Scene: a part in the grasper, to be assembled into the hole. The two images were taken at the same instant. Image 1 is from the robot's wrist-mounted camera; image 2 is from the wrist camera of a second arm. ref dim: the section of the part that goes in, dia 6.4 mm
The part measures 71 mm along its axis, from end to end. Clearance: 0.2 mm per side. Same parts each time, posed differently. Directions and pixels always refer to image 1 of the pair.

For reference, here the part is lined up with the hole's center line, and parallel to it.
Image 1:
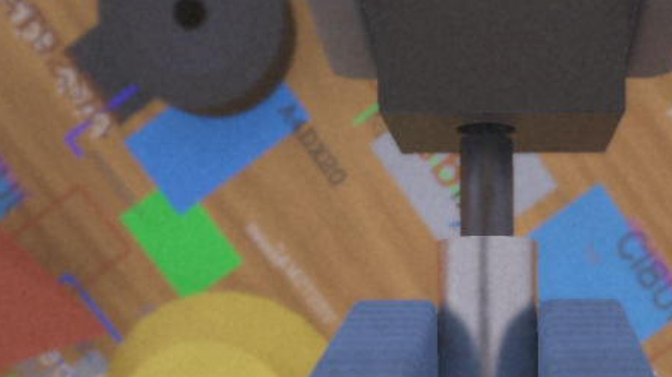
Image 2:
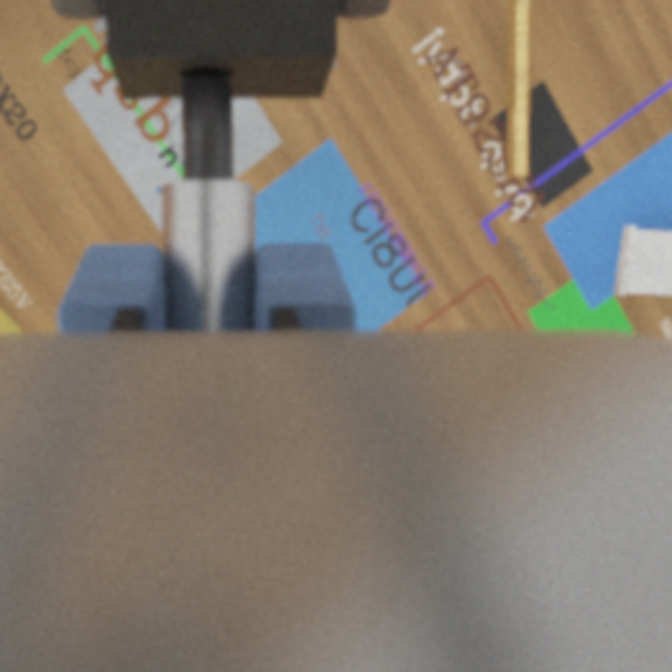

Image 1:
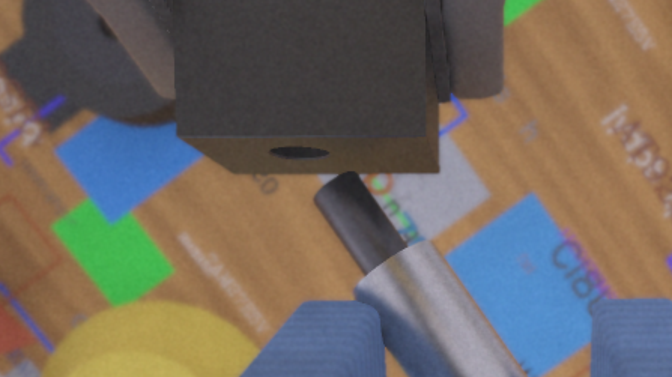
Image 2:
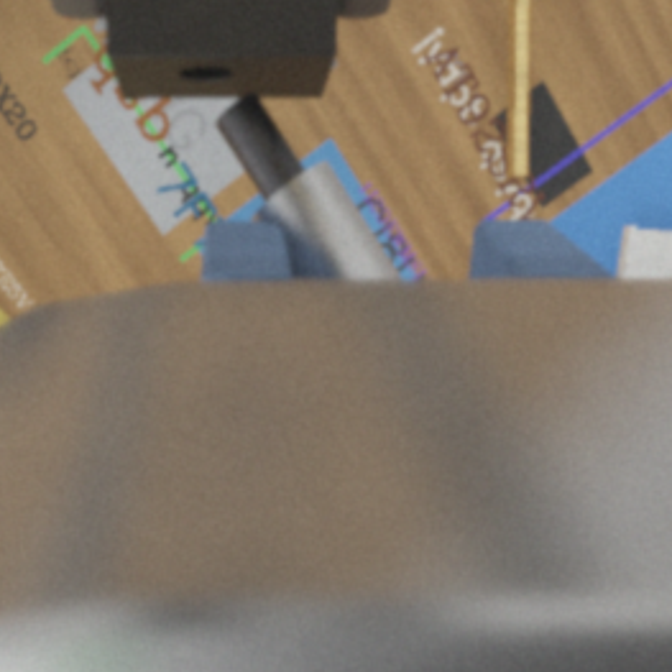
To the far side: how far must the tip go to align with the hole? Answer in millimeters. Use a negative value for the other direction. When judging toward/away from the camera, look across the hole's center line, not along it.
-1.5

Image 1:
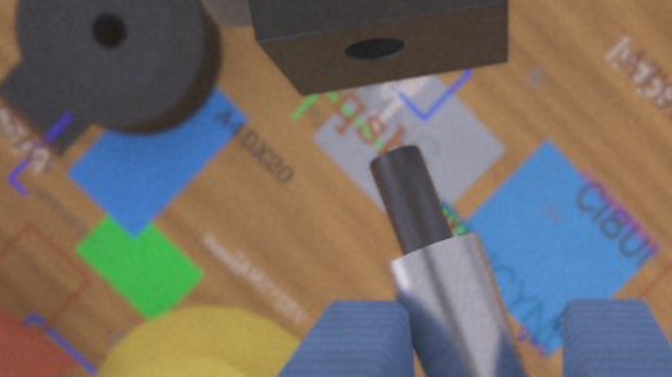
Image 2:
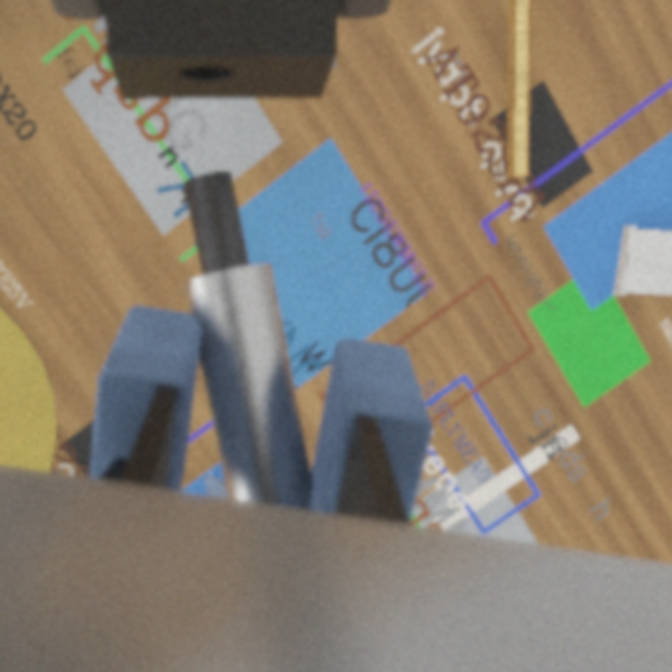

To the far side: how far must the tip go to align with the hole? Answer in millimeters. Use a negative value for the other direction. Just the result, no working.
-2.6

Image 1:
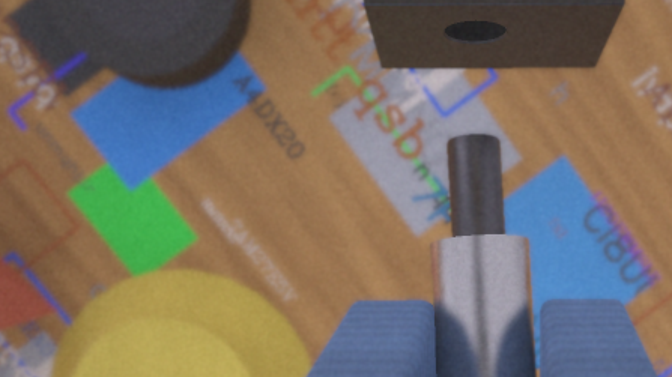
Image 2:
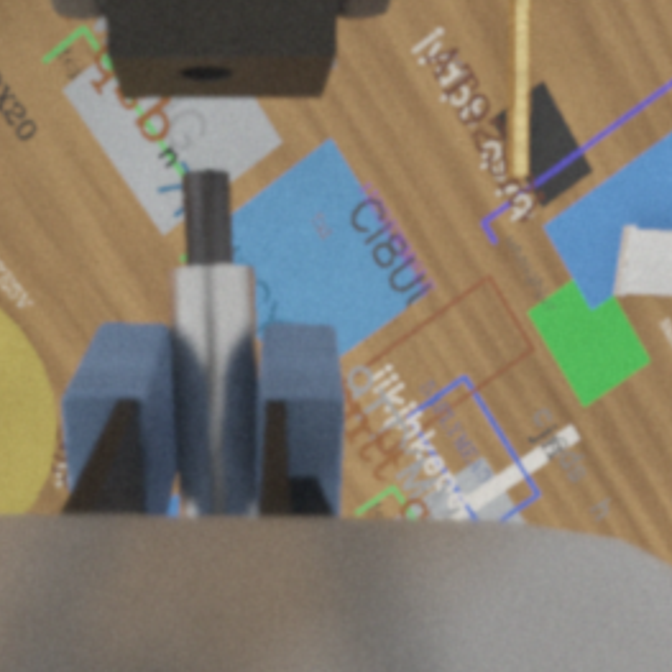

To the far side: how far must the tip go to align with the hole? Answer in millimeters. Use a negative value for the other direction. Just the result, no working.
-5.7
